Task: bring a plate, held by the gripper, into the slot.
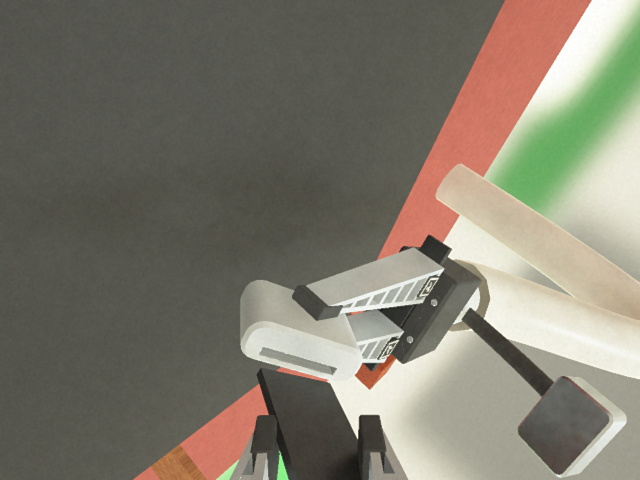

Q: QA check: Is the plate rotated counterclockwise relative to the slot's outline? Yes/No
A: No
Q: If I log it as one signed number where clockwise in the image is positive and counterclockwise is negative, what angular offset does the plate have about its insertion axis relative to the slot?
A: 5.6°
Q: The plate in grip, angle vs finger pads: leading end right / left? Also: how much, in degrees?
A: left, 19.5 deg
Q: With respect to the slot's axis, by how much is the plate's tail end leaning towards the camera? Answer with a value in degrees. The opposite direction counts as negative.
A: -6.4
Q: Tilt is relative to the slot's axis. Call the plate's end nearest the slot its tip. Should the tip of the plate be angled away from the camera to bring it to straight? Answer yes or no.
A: yes
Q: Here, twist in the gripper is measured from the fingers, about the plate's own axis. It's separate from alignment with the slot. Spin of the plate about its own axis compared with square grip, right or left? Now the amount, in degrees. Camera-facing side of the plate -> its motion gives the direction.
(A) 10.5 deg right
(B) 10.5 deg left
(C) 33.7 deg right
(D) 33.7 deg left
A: C
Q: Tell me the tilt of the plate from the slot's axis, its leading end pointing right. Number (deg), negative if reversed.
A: -9.4
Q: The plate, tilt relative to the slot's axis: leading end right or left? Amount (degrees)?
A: left, 9.4 deg
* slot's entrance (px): (299, 361)
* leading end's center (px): (294, 378)
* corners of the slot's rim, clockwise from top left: (262, 347), (336, 368), (332, 375), (258, 354)
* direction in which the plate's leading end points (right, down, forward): [-0.35, -0.48, 0.81]
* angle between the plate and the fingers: 22.0 deg
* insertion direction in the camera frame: [-0.18, -0.42, 0.89]
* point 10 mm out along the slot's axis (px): (301, 376)
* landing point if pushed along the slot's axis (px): (292, 364)
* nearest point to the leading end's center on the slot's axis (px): (301, 375)
